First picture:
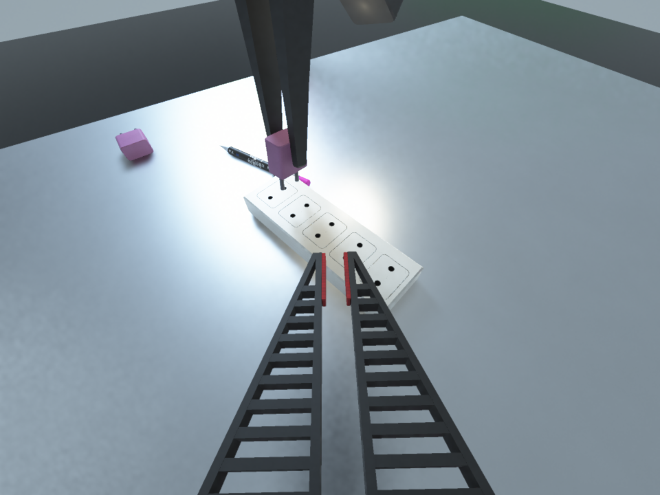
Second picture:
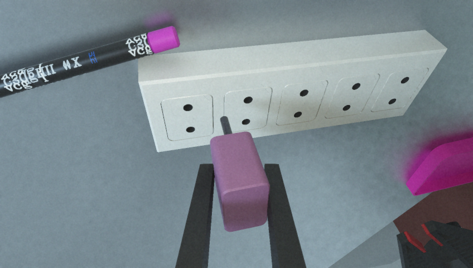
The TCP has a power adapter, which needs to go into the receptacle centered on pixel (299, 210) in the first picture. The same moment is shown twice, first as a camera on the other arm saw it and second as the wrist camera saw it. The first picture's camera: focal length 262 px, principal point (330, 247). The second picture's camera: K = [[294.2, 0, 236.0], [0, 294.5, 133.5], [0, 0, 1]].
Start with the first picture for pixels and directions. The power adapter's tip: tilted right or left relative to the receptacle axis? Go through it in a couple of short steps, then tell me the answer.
Tip at (289, 185)
50 mm back along its center line: (286, 136)
If it were straight, that would be at (281, 139)
The difference has a component of 5.0 px right
At about 1.21 px/mm, that's 5.0 / 1.21 = 4.1 mm
Its back end leans asin(4.1 / 50) = 5° that way, so its tip points left
=> left
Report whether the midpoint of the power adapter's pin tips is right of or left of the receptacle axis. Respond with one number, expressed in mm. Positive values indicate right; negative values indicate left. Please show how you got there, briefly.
Tip at (289, 185), receptacle at (299, 210)
Gap along the axis ≈ 18.6 mm
Pushed straight in, it lands at (292, 198)
Its miss has a component of 5.3 px left
Scale that way ≈ 0.98 px/mm
Offset = 5.3 / 0.98 = 5.4 mm
=> -5.4
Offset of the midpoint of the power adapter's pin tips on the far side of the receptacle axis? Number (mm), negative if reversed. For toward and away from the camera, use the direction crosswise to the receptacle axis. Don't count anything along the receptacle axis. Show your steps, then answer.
The first picture: tip at (289, 185), receptacle at (299, 210)
The second picture: tip at (224, 131), receptacle at (247, 111)
Let g be the gap along the axis, d the offset away from the first picture's camera, and s the offset to the right in the first picture
s ≈ -5.4 mm
In the first picture it looks 25.8 mm out along the axis: 0.67 g + 0.74 d + 0.01 s = 25.8
In the second picture it looks 6.4 mm out along the axis: 0.74 g - 0.53 d - 0.42 s = 6.4
Solving: g = 18.6 mm, d = 18.1 mm
=> 18.1
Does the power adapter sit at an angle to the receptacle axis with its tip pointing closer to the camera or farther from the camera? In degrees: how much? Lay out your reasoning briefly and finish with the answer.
Tip at (289, 185)
50 mm back along its center line: (286, 136)
If it were straight, that would be at (281, 139)
The difference has a component of 2.7 px farther from the camera
At about 0.72 px/mm, that's 2.7 / 0.72 = 3.8 mm
Its back end leans asin(3.8 / 50) = 4° that way, so its tip points closer to the camera
=> 4 deg closer
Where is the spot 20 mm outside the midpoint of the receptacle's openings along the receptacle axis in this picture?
(297, 196)
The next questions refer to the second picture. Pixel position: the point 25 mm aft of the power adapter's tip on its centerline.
(234, 165)
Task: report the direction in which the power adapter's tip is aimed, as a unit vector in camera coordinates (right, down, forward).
[-0.21, -0.67, 0.71]
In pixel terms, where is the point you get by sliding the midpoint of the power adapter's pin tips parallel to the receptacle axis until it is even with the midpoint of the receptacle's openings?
(218, 108)
